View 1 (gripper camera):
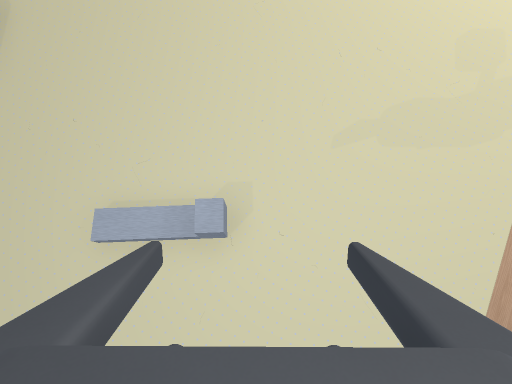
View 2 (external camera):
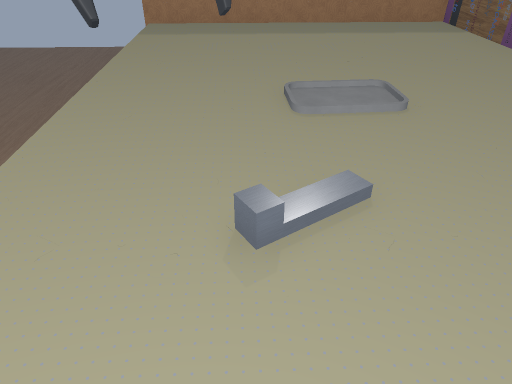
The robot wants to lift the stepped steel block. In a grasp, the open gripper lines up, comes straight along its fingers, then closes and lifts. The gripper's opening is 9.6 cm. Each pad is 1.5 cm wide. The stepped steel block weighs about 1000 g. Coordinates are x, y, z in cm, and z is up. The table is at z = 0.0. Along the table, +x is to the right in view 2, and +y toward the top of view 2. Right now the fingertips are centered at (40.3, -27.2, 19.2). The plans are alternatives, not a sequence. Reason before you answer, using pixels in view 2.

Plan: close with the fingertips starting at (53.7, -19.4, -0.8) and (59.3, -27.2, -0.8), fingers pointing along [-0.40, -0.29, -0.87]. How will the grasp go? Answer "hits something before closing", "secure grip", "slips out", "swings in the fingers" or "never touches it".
Open fingertips: (309, 186) and (372, 227)
Their height above the table: -0.8 cm
Way in: a finger hits the table at (381, 218).
Answer: hits something before closing

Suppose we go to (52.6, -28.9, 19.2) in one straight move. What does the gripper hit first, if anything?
Path of the gripper's tip: (165, 18) to (332, 22)
Height above the table: 19.2 cm to 19.2 cm
Nothing is in the way.
Answer: Nothing
